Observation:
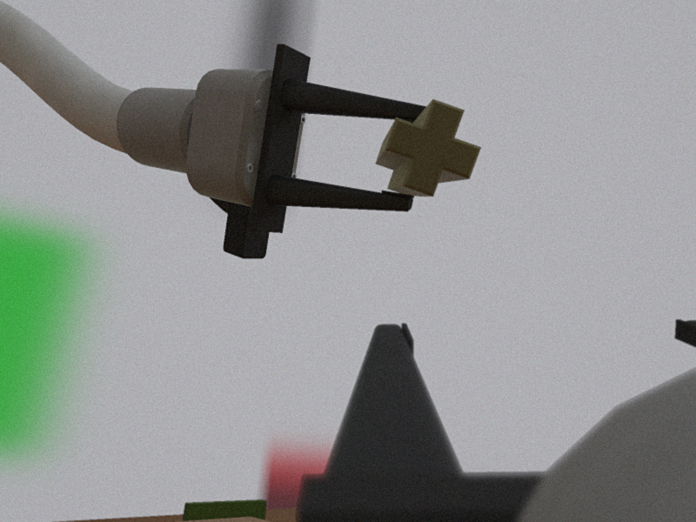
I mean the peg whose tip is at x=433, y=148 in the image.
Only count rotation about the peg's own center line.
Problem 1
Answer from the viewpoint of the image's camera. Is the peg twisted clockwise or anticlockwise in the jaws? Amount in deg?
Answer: 8.8 deg clockwise
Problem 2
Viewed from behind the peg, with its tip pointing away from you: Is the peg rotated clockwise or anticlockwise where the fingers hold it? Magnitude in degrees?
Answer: 8.8 deg anticlockwise
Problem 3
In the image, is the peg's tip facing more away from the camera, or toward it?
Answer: toward
